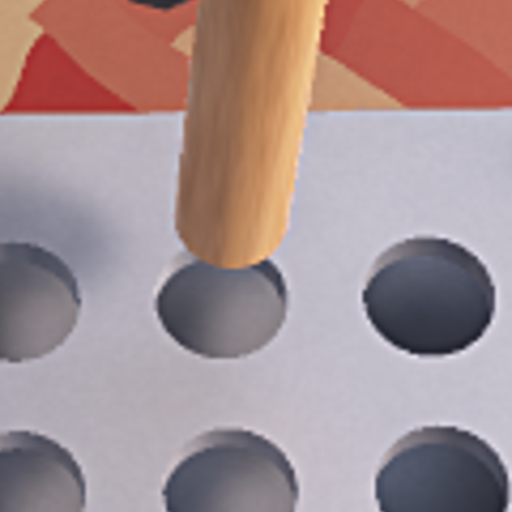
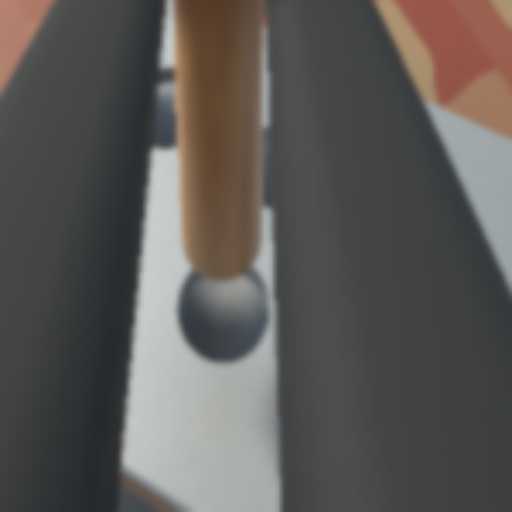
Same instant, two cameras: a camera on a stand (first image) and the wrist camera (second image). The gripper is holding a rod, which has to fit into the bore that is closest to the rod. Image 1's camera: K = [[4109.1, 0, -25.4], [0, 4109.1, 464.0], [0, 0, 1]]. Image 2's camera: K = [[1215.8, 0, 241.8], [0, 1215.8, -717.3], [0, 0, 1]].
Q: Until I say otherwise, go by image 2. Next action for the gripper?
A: It's lined up and straight, so slide it straight in.
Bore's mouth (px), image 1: [221, 298]
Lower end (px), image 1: [230, 216]
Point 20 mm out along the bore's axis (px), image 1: [236, 197]
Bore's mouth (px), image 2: [223, 307]
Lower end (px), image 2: [222, 235]
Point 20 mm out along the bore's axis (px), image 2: [221, 208]
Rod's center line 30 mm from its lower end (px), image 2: [219, 70]
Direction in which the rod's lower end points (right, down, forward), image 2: [0.00, 0.92, 0.39]
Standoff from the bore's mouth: 16 mm
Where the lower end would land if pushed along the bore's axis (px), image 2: [223, 310]
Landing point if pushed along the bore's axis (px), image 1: [219, 295]
